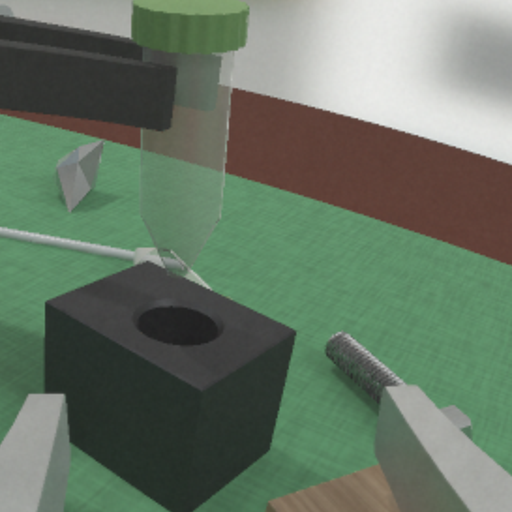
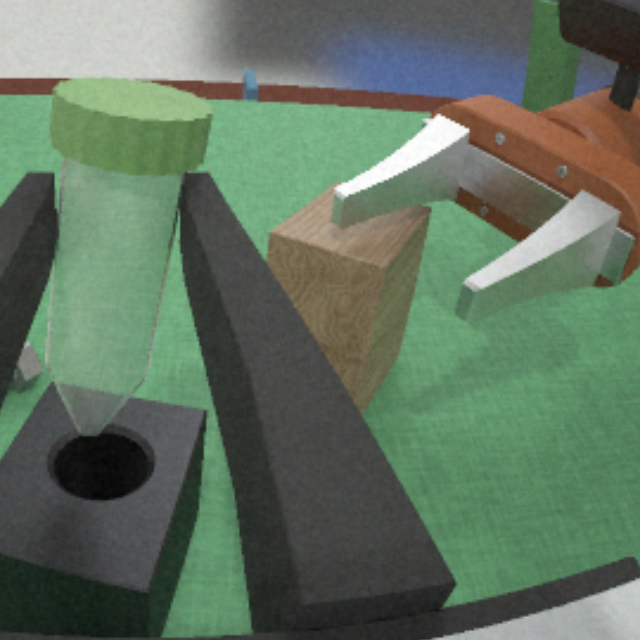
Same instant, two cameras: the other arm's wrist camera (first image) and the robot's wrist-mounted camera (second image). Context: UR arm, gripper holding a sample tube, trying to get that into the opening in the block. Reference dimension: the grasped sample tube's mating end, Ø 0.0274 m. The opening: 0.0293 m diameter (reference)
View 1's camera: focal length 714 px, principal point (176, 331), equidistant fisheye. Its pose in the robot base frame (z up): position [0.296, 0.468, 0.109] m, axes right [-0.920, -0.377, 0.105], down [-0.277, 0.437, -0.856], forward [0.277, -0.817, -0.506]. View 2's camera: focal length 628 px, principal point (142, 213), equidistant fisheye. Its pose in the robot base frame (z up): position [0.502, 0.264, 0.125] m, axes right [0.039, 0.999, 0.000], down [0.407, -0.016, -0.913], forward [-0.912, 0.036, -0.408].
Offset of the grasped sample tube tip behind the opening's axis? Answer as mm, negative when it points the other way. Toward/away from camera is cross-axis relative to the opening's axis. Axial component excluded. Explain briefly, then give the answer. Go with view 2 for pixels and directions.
View 2: leading end at (88, 428), opening at (100, 460)
View 1: leading end at (177, 273), opening at (178, 321)
Let g be the gap along the axis, d the offset away from view 2's camera, and s the offset to the right in view 2
s ≈ -2.9 mm
In view 2 it looks 9.4 mm out along the axis: 0.69 g + 0.73 d + 0.01 s = 9.4
In view 1 it looks 16.8 mm out along the axis: 0.87 g - 0.13 d - 0.48 s = 16.8
Solving: g = 17.2 mm, d = -3.4 mm
=> -3.4

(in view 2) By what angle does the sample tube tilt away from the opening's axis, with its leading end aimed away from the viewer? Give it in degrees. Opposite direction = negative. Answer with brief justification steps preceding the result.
Leading end at (88, 428)
50 mm back along its center line: (108, 279)
If it were straight, that would be at (79, 277)
The difference has a component of 2.2 px toward the viewer
At about 2.06 px/mm, that's 2.2 / 2.06 = 1.1 mm
Its tail end leans asin(1.1 / 50) = 1° that way, so its leading end points away from the viewer
=> 1

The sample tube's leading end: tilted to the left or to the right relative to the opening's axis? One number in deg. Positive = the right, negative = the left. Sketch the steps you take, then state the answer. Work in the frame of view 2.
Leading end at (88, 428)
50 mm back along its center line: (108, 279)
If it were straight, that would be at (79, 277)
The difference has a component of 28.9 px to the right
At about 4.14 px/mm, that's 28.9 / 4.14 = 7.0 mm
Its tail end leans asin(7.0 / 50) = 8° that way, so its leading end points to the left
=> -8

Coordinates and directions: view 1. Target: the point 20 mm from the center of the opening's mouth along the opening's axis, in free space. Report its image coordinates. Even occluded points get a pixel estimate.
(184, 271)

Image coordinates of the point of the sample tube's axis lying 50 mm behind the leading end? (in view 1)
(183, 141)

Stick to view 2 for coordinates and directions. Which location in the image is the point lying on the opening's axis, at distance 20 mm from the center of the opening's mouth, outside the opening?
(98, 412)

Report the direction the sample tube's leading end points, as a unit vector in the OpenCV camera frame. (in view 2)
[-0.14, 0.90, 0.41]

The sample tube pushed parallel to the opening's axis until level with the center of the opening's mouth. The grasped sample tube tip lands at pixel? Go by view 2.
(91, 468)

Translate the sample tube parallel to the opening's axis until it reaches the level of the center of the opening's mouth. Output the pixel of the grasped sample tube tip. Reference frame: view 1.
(172, 315)

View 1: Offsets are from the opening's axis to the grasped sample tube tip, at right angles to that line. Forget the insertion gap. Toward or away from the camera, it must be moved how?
Toward the camera
